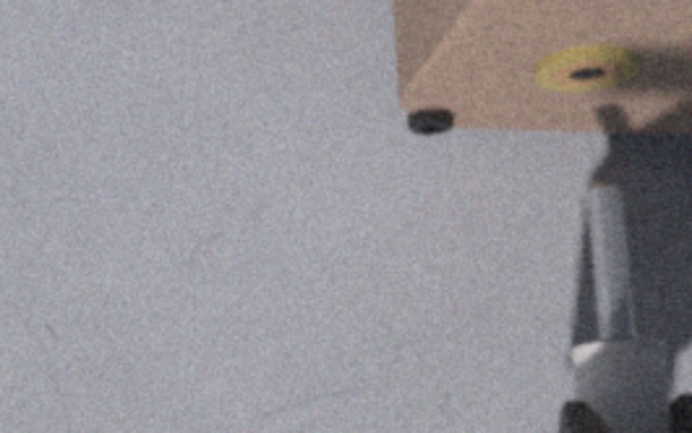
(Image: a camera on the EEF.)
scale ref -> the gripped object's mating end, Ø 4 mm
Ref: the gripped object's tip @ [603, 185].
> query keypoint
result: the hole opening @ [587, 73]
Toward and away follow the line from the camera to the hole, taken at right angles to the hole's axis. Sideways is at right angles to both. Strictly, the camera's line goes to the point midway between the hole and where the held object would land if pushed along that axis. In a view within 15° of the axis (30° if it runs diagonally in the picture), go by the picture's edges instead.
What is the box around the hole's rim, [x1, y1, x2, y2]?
[569, 67, 605, 80]

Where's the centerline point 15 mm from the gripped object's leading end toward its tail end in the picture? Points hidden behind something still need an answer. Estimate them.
[615, 317]

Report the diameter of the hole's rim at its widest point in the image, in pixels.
37

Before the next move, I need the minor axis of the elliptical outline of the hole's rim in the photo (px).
12

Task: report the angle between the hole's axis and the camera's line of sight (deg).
71

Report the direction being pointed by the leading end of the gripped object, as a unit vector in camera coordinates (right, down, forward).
[-0.01, -0.95, 0.30]

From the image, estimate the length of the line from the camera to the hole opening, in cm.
13.0 cm

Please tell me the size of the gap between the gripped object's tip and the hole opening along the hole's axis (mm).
13.1

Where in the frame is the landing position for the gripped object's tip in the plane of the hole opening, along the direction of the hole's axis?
[591, 75]

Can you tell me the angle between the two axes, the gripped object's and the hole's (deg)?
1
